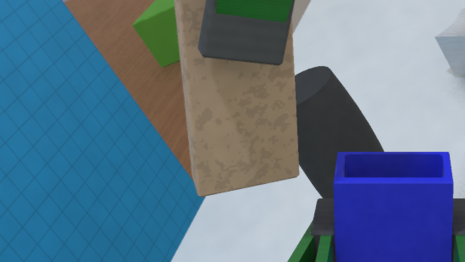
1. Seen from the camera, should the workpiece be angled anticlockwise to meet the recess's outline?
No
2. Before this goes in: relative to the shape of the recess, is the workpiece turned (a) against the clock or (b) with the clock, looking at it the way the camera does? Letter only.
a
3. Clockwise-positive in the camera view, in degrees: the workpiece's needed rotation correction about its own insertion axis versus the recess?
22°
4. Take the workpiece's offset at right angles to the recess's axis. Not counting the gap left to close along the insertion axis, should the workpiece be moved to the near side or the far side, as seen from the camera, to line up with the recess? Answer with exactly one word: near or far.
far
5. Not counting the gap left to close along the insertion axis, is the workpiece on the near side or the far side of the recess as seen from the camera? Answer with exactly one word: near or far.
near
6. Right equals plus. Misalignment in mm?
-30 mm
